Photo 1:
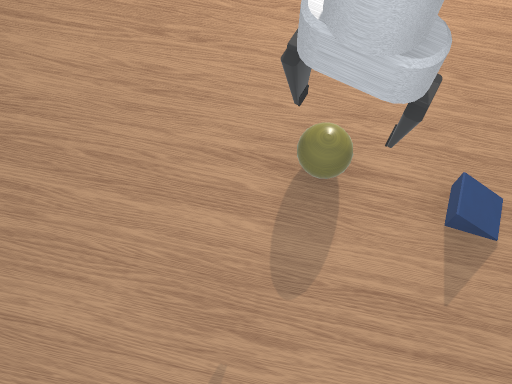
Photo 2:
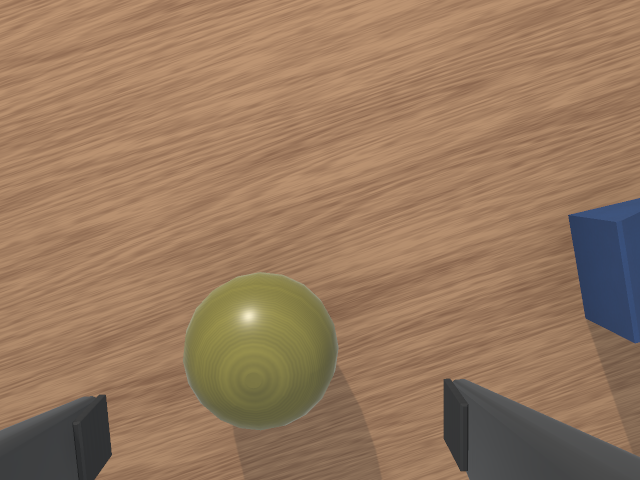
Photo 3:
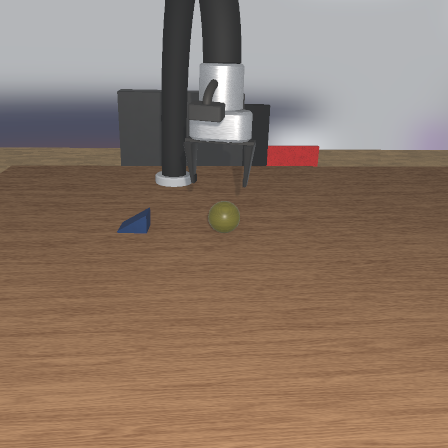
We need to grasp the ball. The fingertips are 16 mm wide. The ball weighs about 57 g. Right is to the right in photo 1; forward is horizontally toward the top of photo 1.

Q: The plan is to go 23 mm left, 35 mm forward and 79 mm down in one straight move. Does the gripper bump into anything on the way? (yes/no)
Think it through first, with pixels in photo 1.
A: Path of the gripper's tip: (345, 119) to (309, 131)
Height above the table: 88 mm to 9 mm
After 62 mm, a finger hits the ball at (353, 151).
Answer: yes
